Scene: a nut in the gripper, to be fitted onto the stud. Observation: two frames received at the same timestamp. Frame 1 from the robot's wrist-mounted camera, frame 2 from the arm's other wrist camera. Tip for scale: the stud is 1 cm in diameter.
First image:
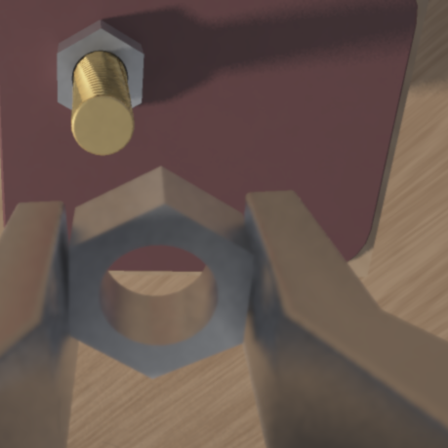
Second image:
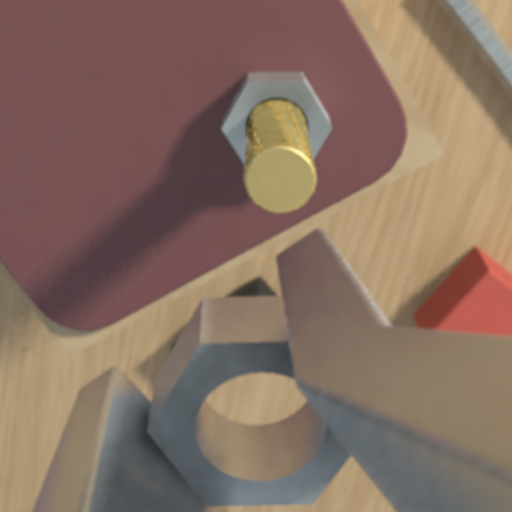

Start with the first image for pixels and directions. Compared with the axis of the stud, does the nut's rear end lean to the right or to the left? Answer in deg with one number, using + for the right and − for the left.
-3.3

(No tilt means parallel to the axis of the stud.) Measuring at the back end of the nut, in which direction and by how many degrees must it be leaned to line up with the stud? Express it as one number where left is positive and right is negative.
-3.3°

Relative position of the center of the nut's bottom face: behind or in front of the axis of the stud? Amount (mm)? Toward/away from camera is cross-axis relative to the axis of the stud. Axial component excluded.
1.3 mm in front

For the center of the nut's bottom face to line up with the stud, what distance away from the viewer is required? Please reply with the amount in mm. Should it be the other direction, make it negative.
1.3

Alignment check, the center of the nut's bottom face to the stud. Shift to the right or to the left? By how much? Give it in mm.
4.5 mm left
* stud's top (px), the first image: (103, 126)
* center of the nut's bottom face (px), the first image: (155, 250)
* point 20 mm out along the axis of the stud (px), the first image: (106, 177)
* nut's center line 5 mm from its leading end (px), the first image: (157, 276)
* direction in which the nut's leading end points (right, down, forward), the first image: [0.06, -0.46, 0.88]
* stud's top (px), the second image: (280, 180)
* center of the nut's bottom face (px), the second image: (257, 376)
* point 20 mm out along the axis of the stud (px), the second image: (283, 237)
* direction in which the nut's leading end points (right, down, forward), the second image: [0.06, -0.46, 0.88]
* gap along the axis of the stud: 43.0 mm
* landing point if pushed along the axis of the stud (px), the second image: (260, 207)
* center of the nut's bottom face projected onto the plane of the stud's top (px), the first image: (131, 115)

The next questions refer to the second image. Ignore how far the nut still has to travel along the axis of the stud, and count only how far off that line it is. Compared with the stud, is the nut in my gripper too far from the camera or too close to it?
It's too far from the camera.

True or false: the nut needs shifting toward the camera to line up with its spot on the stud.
True
